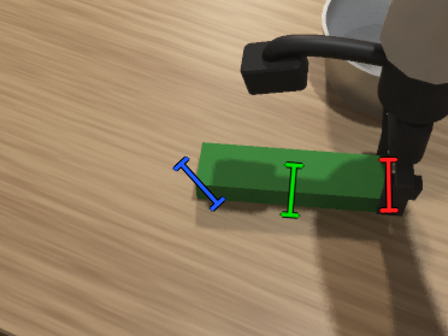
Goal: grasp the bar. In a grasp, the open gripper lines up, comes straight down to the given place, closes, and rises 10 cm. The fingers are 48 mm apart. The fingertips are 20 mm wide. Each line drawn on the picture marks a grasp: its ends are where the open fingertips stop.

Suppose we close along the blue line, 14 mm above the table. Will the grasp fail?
Yes.
